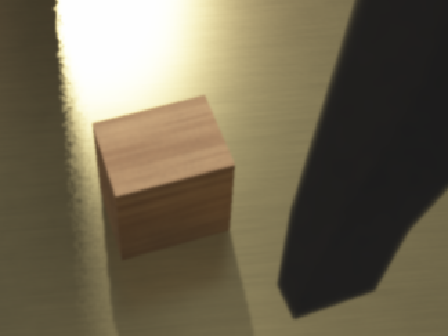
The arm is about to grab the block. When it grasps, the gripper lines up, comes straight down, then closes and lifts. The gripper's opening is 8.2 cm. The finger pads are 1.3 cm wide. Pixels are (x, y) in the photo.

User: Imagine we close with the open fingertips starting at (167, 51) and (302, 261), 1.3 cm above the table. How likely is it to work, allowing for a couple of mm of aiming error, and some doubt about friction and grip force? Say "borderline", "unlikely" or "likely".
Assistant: unlikely
